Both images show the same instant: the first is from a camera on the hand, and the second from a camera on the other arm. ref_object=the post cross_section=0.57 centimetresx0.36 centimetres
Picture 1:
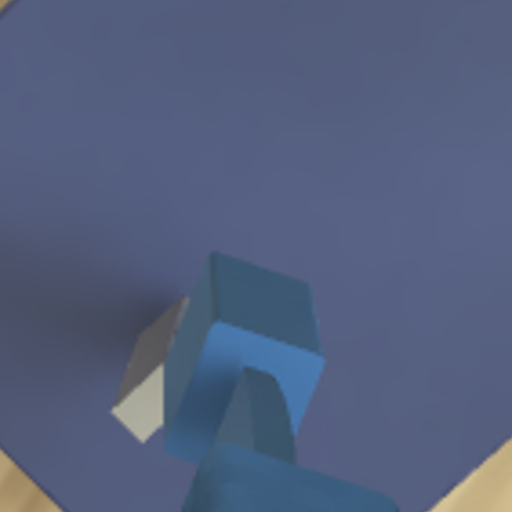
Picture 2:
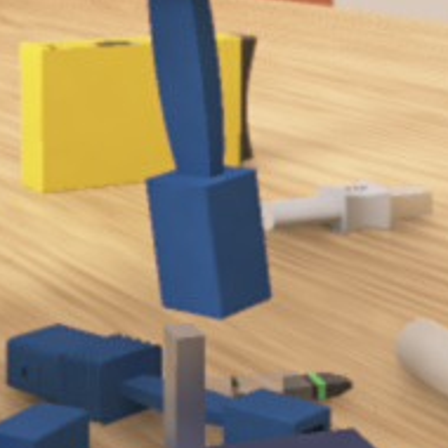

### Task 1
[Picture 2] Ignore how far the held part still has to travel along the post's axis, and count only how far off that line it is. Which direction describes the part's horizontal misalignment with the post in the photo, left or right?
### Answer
Right
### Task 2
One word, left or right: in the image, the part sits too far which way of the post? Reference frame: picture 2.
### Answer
right
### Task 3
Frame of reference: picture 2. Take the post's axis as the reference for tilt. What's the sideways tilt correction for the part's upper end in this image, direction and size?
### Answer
Right, 7°
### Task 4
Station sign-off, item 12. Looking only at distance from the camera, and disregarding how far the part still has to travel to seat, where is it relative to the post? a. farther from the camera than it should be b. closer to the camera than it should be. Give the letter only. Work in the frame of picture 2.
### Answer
b
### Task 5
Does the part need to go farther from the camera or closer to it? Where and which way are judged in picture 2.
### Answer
Farther from the camera, by 10 mm.
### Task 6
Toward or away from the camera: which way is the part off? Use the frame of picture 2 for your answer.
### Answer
Toward the camera
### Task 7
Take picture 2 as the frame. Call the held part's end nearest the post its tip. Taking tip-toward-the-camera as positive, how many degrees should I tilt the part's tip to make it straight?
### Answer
2 degrees
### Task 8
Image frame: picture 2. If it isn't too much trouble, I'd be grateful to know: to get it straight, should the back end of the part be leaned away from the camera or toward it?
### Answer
Away
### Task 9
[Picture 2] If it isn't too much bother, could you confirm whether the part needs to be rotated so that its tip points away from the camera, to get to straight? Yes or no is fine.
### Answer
No
